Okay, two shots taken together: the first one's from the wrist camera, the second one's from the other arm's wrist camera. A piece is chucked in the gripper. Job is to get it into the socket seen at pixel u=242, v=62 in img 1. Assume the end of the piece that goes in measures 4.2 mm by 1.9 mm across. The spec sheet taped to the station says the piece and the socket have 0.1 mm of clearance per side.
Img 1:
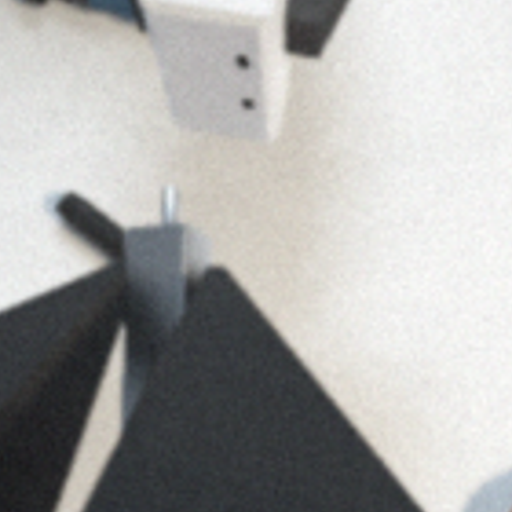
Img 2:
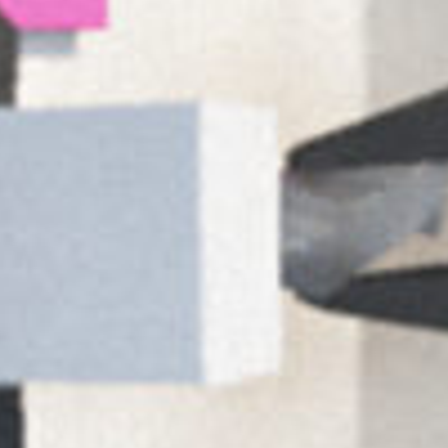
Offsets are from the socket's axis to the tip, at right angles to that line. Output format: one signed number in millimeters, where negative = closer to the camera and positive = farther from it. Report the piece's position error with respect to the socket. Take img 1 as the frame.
-0.8
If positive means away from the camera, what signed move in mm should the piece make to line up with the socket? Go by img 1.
+0.8 mm
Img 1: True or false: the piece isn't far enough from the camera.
True
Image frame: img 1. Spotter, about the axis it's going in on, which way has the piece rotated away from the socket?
Counterclockwise
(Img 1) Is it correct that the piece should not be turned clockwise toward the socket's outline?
No
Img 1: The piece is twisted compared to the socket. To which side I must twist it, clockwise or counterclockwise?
Clockwise
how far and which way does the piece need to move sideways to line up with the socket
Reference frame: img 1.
6.8 mm right
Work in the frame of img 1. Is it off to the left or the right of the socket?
left
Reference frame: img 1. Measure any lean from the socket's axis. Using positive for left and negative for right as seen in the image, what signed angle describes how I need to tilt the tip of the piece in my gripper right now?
-9°
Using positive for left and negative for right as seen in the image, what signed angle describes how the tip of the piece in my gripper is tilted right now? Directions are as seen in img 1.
9°
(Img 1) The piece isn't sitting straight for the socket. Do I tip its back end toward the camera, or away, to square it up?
Toward
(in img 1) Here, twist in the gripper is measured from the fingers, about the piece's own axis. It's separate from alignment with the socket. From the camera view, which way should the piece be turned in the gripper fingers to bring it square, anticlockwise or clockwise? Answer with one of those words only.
clockwise
